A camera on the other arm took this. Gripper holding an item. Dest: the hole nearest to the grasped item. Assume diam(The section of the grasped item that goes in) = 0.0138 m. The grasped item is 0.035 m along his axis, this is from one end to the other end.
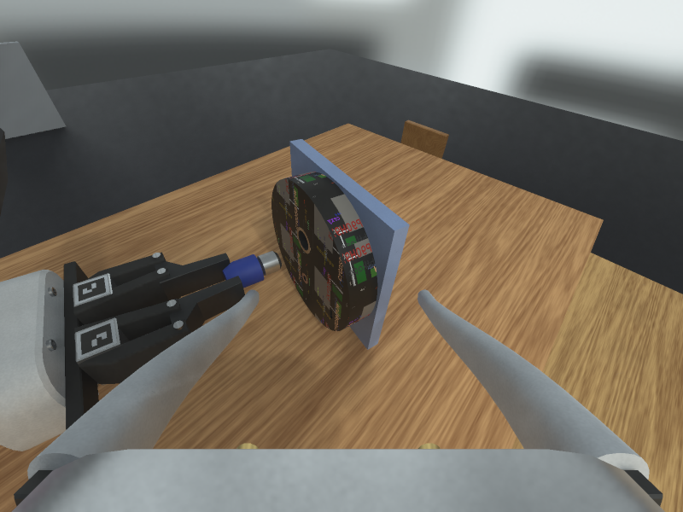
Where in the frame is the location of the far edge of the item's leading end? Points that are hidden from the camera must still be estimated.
(276, 260)
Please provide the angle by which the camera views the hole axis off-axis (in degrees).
70°
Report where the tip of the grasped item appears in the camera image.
(278, 259)
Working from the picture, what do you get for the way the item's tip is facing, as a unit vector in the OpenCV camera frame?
[0.84, -0.34, 0.42]
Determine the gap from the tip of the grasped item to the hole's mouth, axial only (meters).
0.0184 m
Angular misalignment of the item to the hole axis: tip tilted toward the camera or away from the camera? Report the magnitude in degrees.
0°
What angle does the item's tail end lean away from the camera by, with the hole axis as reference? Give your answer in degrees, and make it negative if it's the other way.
0
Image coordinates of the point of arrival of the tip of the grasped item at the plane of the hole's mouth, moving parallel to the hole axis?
(303, 250)
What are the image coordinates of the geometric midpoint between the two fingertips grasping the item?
(236, 276)
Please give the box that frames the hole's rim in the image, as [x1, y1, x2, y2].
[298, 230, 308, 250]
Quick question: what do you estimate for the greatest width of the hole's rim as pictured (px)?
21 px
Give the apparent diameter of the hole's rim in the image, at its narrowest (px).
7 px
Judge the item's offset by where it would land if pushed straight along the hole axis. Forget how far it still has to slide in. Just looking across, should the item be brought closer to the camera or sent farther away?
closer
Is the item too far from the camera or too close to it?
Too far from the camera, by 6.7 mm.
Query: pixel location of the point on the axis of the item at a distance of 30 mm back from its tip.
(233, 276)
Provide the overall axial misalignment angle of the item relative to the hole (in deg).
0°
